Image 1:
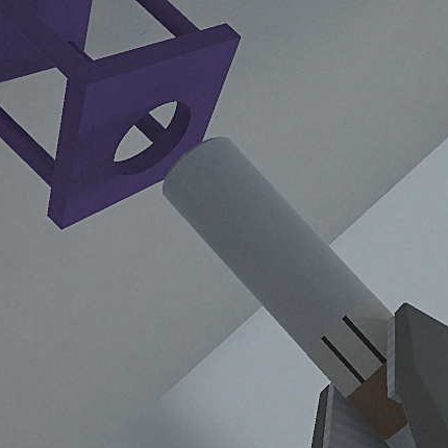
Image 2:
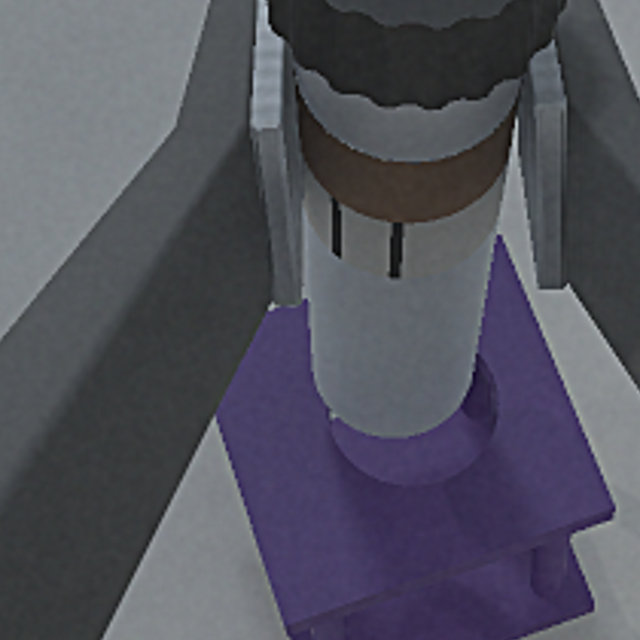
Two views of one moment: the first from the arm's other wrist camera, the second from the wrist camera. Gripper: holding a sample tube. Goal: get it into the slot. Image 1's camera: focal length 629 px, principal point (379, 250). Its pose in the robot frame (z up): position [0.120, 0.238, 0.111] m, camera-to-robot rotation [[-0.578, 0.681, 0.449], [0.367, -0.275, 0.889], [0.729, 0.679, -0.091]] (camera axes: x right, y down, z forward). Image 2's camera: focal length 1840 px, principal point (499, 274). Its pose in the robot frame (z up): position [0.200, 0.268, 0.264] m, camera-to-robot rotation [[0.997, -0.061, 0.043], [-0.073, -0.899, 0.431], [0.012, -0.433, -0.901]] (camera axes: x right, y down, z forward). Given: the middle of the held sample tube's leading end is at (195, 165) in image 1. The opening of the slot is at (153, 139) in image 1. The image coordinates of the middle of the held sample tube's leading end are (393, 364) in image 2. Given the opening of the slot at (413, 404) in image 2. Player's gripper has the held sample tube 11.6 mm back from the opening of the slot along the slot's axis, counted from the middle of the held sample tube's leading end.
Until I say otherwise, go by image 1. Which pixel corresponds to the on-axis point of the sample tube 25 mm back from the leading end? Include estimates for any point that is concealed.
(267, 244)

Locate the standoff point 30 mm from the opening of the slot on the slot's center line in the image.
(245, 226)

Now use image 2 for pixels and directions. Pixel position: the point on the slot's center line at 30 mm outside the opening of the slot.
(405, 307)

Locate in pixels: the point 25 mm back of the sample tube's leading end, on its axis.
(397, 284)

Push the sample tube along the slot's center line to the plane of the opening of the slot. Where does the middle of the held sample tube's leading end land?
(396, 399)

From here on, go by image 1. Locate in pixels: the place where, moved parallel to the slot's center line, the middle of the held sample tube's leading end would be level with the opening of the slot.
(160, 131)

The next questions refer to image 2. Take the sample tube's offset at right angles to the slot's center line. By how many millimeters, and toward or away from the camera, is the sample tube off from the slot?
1.0 mm away from the camera.

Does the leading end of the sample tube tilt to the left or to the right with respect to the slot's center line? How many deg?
3.2 degrees left

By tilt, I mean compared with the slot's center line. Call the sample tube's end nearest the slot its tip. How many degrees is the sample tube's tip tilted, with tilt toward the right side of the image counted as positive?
-3.2°

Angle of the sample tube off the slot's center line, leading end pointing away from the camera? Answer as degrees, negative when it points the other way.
2.3

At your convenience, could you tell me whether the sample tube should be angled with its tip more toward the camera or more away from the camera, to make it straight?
Toward

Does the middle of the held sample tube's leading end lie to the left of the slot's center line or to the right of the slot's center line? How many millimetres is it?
2.1 mm left

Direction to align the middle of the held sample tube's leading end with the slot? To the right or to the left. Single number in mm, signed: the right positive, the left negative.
2.1
